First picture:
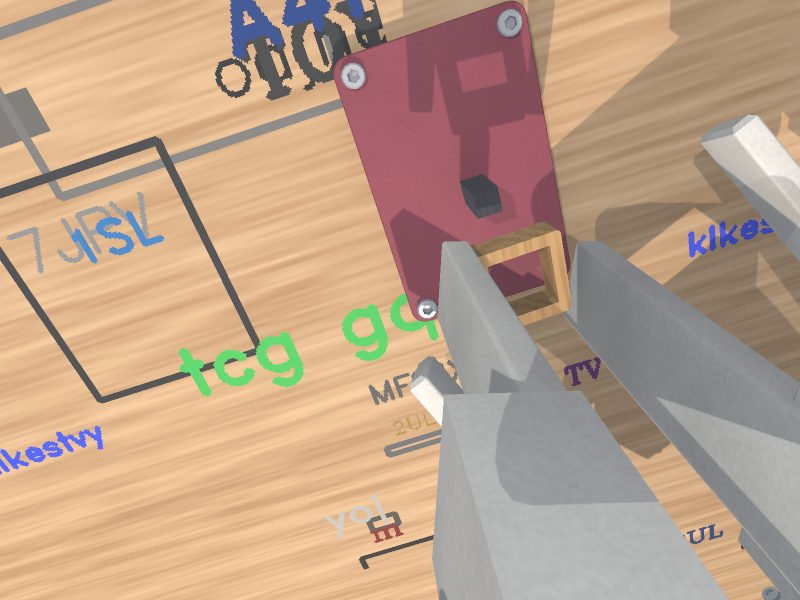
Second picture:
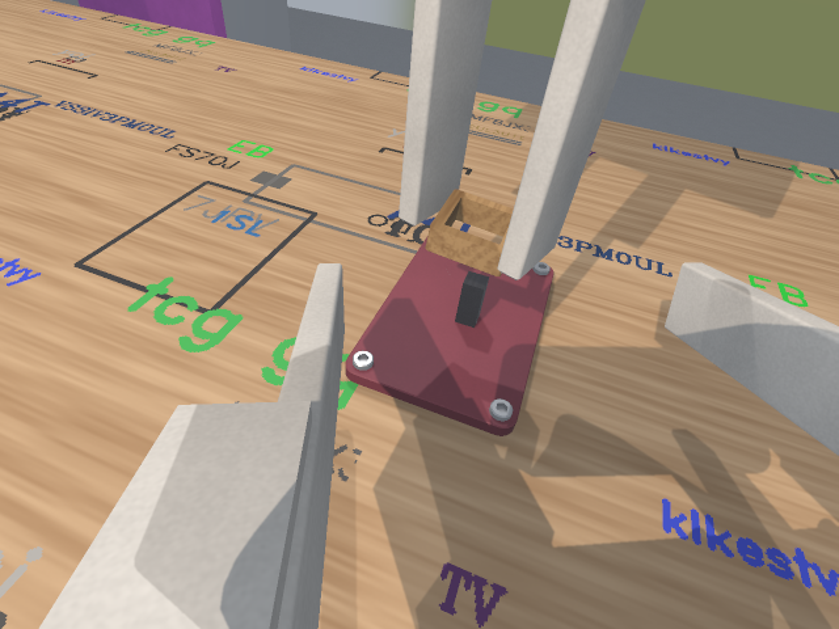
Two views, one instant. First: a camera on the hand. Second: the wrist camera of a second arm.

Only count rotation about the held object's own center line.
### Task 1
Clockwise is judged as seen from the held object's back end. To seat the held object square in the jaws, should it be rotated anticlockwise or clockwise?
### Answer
Clockwise

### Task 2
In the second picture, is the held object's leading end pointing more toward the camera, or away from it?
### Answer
Away

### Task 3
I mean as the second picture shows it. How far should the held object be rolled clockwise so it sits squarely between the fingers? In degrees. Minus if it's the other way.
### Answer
18
